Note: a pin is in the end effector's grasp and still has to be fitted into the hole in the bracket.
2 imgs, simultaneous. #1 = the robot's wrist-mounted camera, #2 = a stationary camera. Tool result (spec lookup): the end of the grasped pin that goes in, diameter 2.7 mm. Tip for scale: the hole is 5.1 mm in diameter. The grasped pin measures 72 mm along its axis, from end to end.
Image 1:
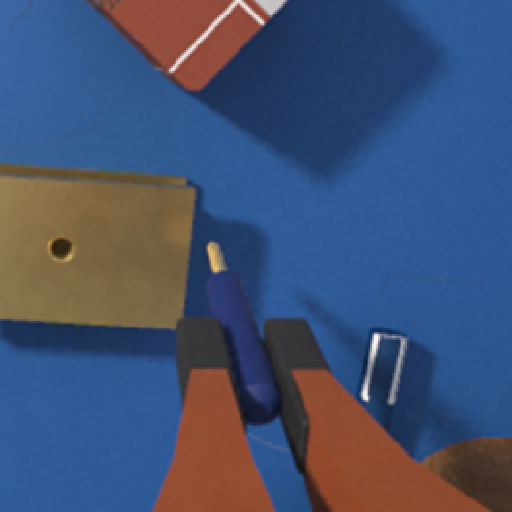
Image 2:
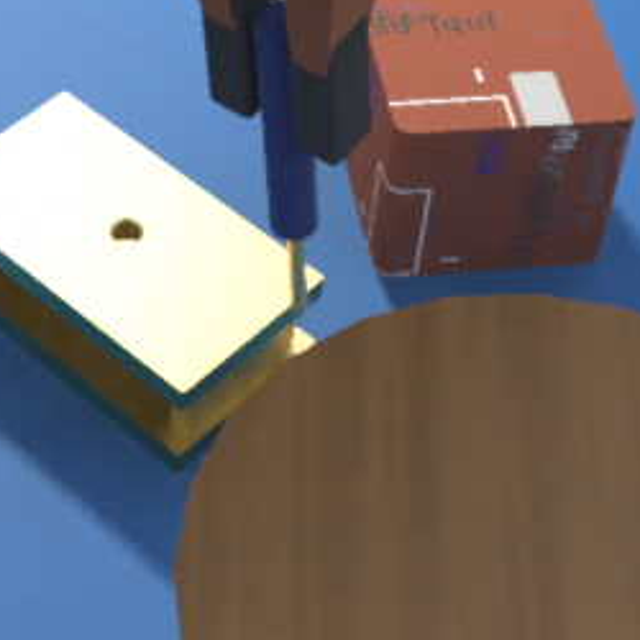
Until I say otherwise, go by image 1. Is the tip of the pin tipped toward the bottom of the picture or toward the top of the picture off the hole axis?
Up
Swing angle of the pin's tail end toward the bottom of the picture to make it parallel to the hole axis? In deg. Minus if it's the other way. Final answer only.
-8
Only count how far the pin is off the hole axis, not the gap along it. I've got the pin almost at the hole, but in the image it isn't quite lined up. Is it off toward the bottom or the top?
top
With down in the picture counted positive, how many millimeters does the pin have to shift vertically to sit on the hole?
2 mm
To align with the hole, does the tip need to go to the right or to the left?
Left
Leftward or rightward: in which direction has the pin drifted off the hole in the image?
Rightward
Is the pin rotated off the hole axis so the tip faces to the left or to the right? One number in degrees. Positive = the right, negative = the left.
2
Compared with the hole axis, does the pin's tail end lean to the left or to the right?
Left
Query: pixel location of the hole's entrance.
(61, 248)
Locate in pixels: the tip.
(211, 242)
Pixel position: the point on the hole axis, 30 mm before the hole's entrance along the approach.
(58, 283)
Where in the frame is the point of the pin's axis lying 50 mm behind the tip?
(241, 344)
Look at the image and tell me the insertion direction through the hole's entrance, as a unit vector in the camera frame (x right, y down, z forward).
[-0.03, -0.22, 0.98]
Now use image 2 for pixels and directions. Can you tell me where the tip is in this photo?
(300, 319)
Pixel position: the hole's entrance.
(126, 231)
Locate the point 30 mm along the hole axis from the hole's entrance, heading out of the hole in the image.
(131, 103)
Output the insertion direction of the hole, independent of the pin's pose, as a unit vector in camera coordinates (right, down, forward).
[-0.01, 0.74, 0.67]
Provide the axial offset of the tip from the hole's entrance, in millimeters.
3 mm
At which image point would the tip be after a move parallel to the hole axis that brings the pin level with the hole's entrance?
(299, 330)
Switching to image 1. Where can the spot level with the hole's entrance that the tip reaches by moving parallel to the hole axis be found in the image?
(210, 239)
